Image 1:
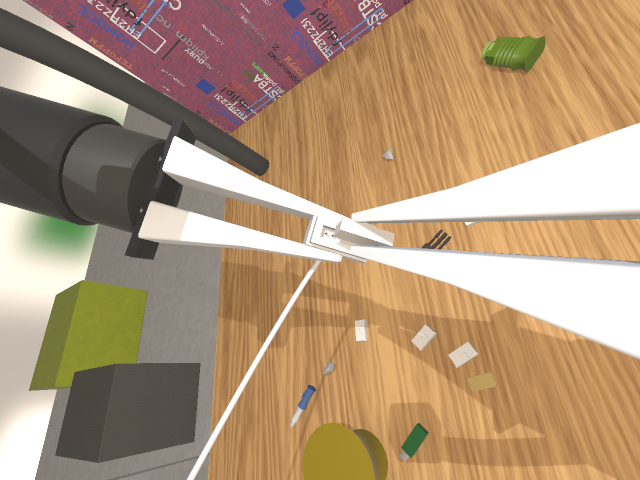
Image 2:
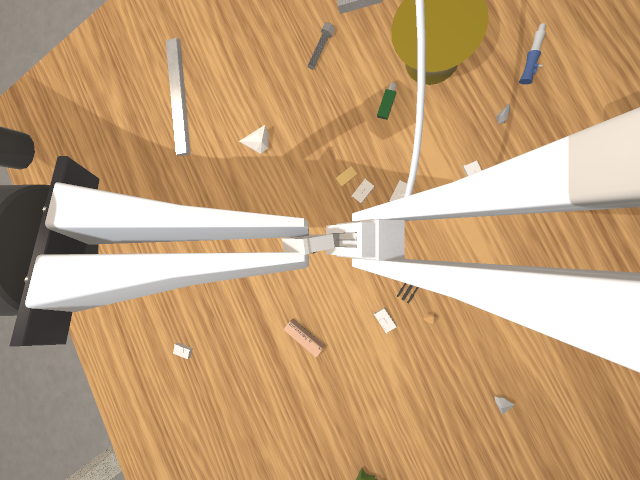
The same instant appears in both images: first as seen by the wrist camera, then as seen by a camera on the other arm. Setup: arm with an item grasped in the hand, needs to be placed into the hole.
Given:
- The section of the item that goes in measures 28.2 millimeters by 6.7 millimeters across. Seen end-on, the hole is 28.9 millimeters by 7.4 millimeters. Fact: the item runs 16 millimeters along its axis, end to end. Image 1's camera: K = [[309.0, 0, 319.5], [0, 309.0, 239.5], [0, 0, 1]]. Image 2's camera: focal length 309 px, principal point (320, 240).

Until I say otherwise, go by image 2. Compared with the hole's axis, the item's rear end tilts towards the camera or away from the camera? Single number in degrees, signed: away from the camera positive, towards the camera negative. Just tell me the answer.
-1
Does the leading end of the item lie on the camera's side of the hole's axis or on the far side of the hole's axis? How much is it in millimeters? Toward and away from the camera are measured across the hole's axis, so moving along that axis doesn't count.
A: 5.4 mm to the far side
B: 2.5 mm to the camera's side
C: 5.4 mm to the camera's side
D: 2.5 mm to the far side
A
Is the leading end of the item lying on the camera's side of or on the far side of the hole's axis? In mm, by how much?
Far side, 5.4 mm
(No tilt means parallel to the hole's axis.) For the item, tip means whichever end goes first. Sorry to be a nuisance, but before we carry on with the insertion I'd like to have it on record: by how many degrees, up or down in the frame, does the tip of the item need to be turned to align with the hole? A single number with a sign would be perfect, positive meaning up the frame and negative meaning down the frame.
-9°
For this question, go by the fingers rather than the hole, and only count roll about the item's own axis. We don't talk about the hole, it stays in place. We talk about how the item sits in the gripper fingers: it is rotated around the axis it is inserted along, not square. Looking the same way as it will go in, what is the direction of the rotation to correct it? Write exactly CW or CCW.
CCW
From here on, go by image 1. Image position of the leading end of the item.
(357, 238)
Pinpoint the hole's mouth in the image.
(344, 237)
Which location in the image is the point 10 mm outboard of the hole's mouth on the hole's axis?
(349, 236)
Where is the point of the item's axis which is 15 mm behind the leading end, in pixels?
(367, 232)
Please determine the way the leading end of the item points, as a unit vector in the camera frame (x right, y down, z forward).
[-0.22, 0.23, 0.95]
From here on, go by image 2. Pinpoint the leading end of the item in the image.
(321, 240)
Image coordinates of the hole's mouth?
(341, 239)
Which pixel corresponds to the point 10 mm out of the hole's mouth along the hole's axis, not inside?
(324, 239)
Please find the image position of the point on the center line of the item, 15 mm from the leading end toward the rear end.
(294, 245)
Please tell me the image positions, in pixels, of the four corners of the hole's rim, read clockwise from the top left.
(329, 233), (356, 232), (356, 247), (329, 246)
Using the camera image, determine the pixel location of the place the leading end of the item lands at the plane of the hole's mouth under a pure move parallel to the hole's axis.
(336, 240)
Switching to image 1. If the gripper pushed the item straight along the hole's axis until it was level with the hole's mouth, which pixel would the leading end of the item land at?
(352, 239)
